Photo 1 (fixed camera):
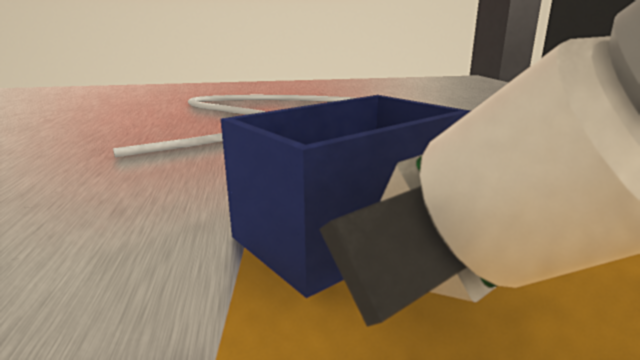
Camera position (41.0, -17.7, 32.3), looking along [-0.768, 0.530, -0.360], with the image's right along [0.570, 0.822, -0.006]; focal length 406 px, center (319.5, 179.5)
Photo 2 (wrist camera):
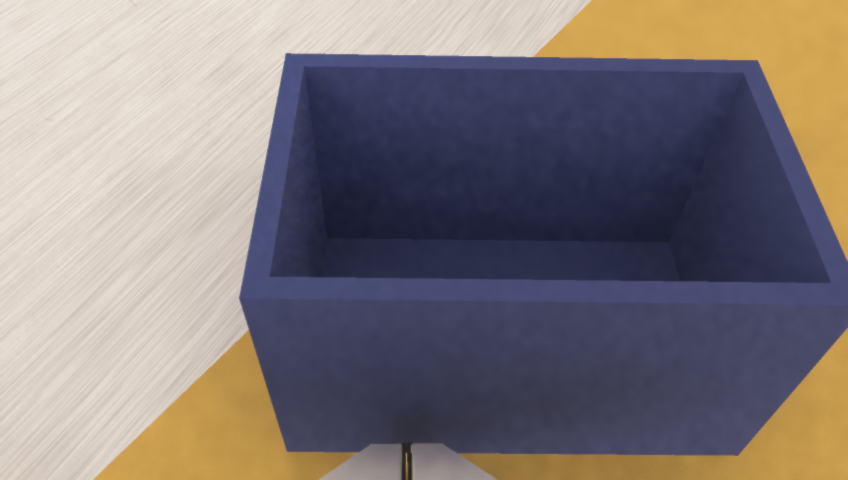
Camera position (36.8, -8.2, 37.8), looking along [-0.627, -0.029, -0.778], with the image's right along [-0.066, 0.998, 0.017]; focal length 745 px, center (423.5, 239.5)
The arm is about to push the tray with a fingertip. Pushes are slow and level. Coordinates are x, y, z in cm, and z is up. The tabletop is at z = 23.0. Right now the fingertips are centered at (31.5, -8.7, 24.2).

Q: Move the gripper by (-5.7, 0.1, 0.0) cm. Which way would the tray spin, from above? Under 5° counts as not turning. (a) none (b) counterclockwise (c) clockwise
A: c

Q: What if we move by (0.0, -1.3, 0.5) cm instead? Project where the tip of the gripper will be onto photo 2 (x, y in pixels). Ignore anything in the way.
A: (334, 464)
